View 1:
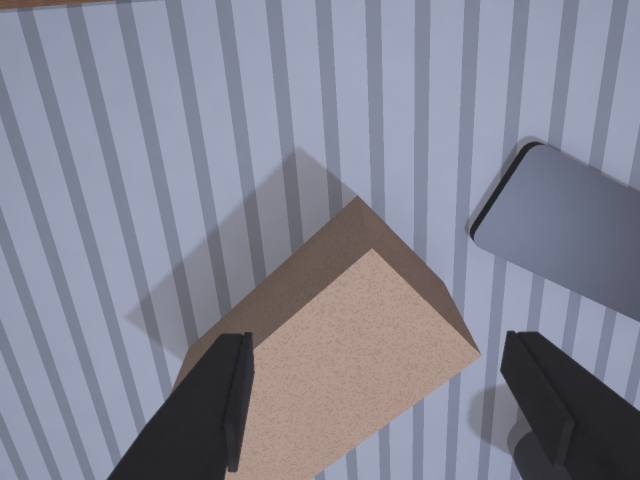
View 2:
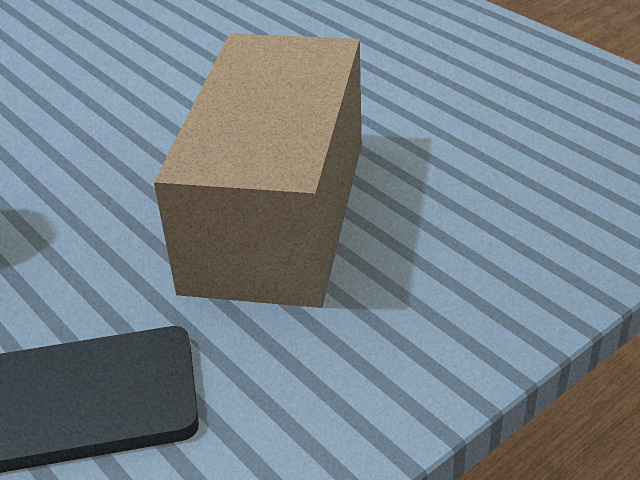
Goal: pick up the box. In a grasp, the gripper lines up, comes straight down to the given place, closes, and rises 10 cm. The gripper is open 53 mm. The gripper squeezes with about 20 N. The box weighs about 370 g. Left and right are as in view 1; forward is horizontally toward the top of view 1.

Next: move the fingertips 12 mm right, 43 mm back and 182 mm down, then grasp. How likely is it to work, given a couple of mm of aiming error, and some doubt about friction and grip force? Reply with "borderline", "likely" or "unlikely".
unlikely
